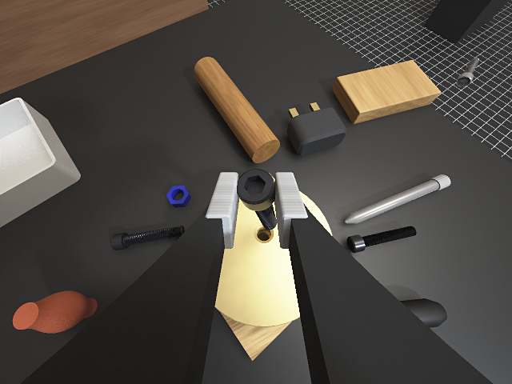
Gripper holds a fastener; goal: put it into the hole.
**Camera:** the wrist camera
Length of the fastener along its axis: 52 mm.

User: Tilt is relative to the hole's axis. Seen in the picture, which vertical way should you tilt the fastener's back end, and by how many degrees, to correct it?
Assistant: Up, 2°
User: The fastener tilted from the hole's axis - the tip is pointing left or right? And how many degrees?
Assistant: 8° right
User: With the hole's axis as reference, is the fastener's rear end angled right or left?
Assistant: left
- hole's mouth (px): (264, 233)
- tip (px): (269, 222)
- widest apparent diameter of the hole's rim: 15 px
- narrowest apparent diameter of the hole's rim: 14 px
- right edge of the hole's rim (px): (271, 233)
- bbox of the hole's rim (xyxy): [256, 226, 271, 240]
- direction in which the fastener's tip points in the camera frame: [0.15, 0.36, 0.92]
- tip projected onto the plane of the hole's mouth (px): (267, 231)
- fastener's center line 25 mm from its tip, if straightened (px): (273, 207)
